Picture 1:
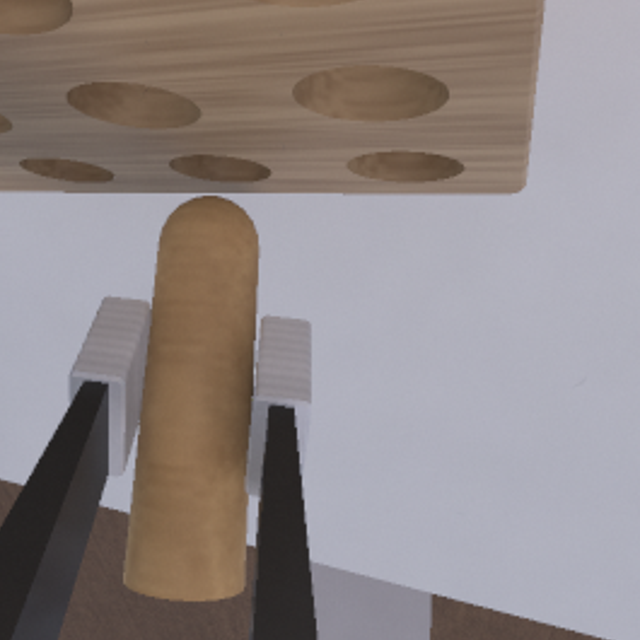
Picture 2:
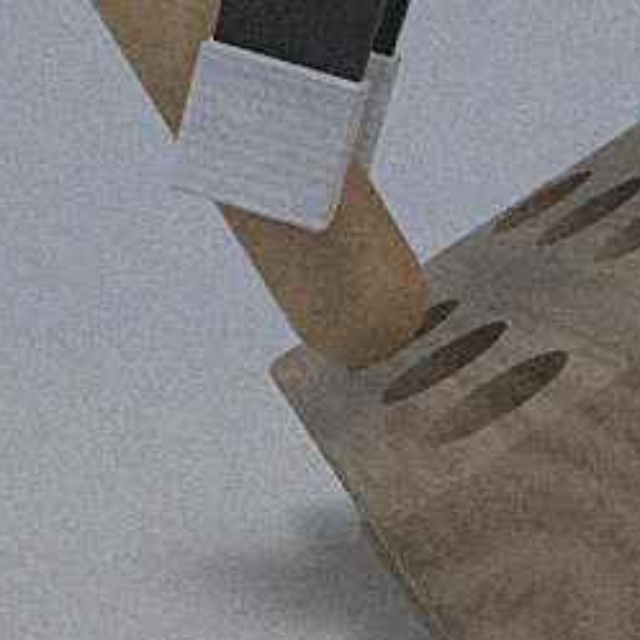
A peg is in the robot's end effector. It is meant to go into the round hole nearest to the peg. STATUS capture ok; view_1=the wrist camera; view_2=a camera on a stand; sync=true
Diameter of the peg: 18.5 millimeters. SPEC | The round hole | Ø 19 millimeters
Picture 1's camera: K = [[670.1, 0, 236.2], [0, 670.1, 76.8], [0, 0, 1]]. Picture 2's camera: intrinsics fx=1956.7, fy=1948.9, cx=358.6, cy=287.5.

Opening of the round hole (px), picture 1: [220, 169]
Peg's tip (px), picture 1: [212, 197]
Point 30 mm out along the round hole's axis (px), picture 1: [202, 345]
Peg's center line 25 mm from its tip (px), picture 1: [202, 339]
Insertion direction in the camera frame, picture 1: [0.09, -0.92, 0.38]
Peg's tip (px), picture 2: [391, 353]
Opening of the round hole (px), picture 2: [443, 362]
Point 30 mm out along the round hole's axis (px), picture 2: [318, 166]
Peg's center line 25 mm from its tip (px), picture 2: [292, 190]
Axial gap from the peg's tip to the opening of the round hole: 4 mm
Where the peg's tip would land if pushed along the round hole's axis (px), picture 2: [408, 379]
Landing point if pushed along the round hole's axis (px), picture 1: [214, 176]

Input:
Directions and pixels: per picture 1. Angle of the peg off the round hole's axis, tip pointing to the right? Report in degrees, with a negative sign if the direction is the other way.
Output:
-1.5

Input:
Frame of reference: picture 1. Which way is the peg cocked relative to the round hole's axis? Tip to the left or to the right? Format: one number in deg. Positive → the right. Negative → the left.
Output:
-1.5

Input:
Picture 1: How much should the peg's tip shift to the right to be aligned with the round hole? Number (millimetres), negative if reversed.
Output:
1

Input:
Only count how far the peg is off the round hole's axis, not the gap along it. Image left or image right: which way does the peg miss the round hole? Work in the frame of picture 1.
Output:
Image left

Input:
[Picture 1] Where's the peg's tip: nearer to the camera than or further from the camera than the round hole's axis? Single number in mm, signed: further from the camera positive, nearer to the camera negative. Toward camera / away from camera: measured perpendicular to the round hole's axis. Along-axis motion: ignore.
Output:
6

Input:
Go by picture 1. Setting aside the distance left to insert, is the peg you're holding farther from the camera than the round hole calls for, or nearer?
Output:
Farther

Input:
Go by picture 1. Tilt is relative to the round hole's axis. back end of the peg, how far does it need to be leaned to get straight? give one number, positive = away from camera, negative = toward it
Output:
+2.1°

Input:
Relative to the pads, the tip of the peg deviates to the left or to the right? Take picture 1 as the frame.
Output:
Left

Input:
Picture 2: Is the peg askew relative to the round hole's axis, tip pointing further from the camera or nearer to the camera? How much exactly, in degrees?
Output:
2.1° further
